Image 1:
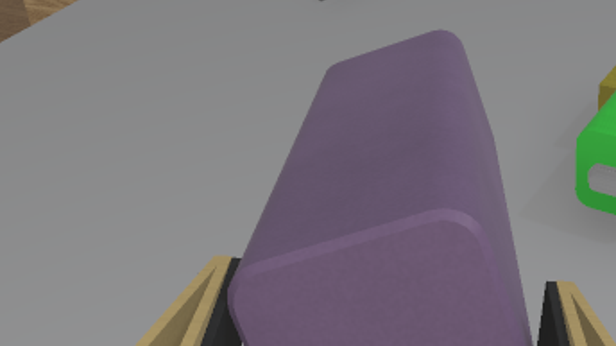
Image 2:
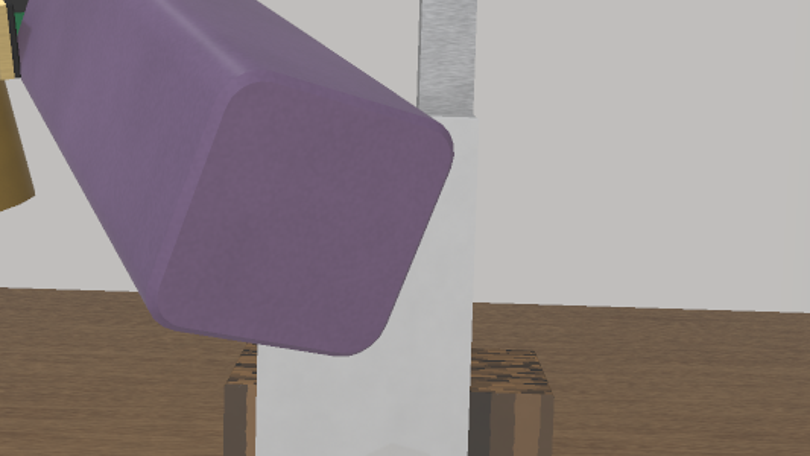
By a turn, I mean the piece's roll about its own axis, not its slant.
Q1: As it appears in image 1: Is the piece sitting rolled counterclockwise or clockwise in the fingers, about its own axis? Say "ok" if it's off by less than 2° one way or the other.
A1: Counterclockwise
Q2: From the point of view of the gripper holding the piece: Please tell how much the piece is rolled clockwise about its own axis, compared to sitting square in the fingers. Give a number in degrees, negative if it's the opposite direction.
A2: -23
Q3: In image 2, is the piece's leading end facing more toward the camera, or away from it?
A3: Toward
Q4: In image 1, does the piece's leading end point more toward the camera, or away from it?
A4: Away
